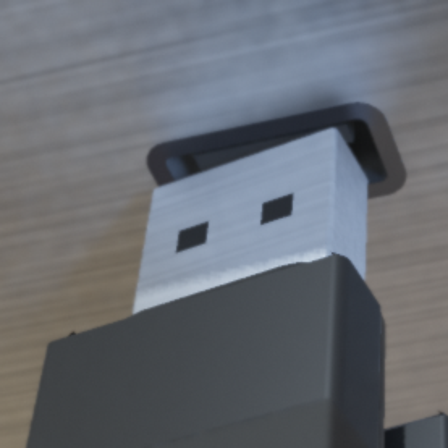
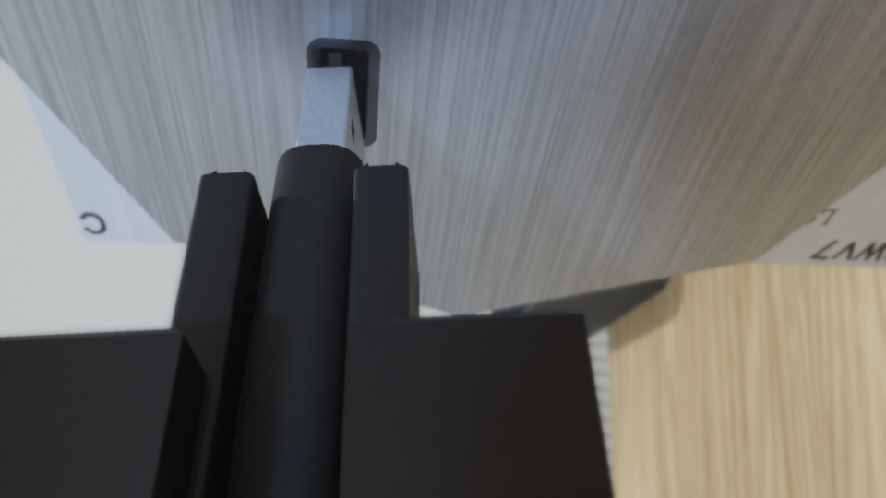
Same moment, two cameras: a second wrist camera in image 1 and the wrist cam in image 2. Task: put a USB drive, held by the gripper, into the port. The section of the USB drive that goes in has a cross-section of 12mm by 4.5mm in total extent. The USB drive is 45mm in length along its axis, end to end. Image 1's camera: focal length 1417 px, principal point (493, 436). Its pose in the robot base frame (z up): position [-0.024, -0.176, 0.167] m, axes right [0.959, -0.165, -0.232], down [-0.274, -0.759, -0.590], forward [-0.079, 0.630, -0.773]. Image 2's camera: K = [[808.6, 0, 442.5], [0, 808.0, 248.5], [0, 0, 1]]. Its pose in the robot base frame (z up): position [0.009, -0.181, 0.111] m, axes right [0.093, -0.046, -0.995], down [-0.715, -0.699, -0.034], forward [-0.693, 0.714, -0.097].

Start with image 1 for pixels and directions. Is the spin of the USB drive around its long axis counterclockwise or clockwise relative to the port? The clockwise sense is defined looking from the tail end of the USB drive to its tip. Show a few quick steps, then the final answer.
Across its tip, its midline runs from (171, 213) to (353, 152)
Matched to the port, that would run from (165, 204) to (358, 162)
So it's rolled about 8° counterclockwise
Answer: Counterclockwise
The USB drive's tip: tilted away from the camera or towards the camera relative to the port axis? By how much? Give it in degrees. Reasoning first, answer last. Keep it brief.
If it were straight, the USB drive would be seen about 43° from end-on
It's seen about 41° from end-on
Its tail end leans 43 - 41 = 2° towards the camera, so its tip points away from the camera
Answer: Away, 2°
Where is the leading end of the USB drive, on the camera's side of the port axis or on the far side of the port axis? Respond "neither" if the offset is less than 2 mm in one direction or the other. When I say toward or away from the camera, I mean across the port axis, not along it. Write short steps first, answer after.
Image 1: tip at (260, 183), port at (277, 169)
Image 2: tip at (337, 112), port at (343, 96)
Let g be the gap along the axis, d the offset away from image 1's camera, and s the offset to the right in image 1
s ≈ -0.9 mm
In image 1 it looks 1.0 mm out along the axis: 0.67 g + 0.74 d + 0.01 s = 1.0
In image 2 it looks -0.6 mm across the axis (right is positive): 0.92 d + 0.38 s = -0.6
Solving: g = 1.8 mm, d = -0.3 mm
Answer: neither
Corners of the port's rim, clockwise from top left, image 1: (162, 158), (364, 116), (389, 179), (196, 218)
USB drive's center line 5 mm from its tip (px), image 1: (255, 242)
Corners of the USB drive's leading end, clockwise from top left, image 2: (306, 67), (351, 65), (365, 152), (324, 153)
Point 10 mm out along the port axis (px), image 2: (339, 165)
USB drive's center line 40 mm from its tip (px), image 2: (300, 479)
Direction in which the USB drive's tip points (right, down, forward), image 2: [-0.01, -0.78, 0.62]
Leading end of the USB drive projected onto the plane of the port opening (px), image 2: (338, 100)
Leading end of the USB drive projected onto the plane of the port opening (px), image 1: (262, 164)
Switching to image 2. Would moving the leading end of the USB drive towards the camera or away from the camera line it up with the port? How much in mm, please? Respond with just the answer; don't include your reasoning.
Towards, 0.7 mm
